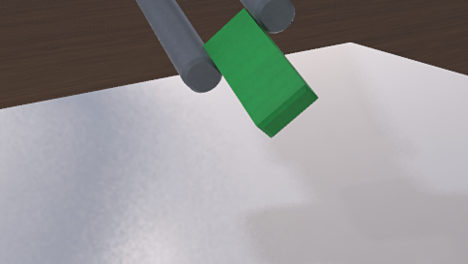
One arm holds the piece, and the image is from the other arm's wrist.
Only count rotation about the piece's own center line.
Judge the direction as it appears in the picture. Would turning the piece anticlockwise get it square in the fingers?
No
